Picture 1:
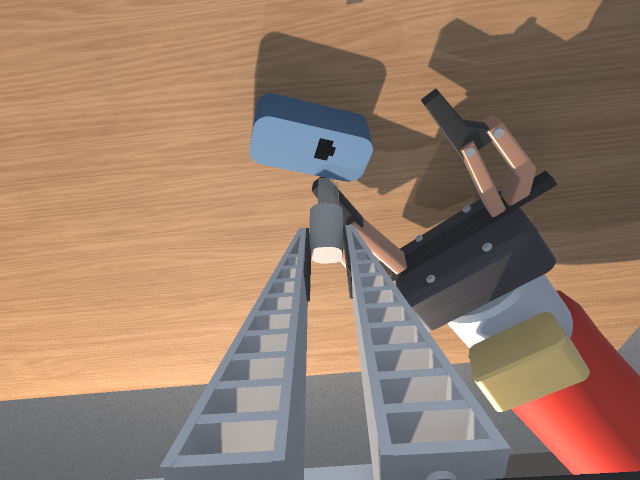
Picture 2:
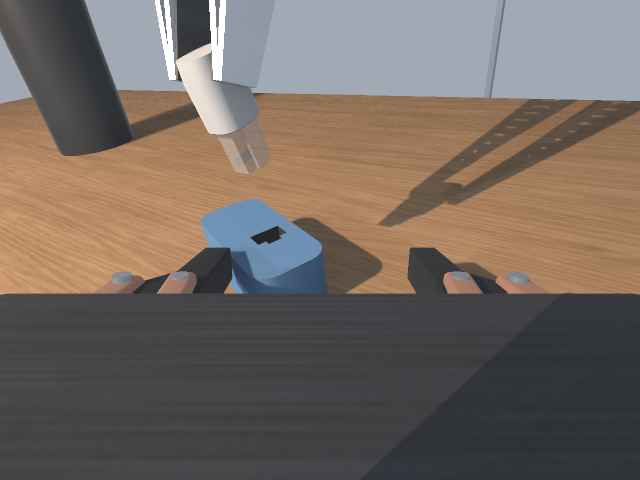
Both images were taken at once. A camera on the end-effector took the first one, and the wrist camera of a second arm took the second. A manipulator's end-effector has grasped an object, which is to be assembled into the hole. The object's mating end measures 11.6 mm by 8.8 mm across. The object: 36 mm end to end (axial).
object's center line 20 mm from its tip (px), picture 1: x=326, y=222
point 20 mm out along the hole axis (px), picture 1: x=325, y=174
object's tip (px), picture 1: x=326, y=185
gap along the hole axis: 28 mm
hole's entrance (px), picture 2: x=268, y=234
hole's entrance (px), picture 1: x=323, y=149
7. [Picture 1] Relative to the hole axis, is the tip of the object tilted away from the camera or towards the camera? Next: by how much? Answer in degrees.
13 deg towards
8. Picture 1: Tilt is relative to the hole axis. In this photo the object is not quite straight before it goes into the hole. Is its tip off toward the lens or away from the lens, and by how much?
Toward the lens, 13°
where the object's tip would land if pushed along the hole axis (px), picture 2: x=268, y=235
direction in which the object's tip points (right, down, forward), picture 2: [0.27, 0.72, 0.64]
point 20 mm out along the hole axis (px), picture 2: x=258, y=186
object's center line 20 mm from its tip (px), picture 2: x=227, y=107
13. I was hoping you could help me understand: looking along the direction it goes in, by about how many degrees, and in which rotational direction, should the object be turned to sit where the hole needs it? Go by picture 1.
20° clockwise
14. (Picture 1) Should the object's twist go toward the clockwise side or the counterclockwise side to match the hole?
clockwise
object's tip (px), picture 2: x=253, y=164
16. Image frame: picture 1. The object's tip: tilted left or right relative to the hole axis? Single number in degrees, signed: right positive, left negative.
3
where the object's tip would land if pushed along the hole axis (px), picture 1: x=324, y=149
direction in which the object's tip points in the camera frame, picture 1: [0.01, -0.87, 0.50]
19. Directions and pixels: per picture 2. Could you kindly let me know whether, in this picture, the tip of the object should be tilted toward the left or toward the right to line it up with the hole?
The tip should be tilted toward the left.
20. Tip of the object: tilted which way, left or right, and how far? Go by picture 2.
12° to the right
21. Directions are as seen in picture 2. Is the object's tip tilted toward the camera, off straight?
No.
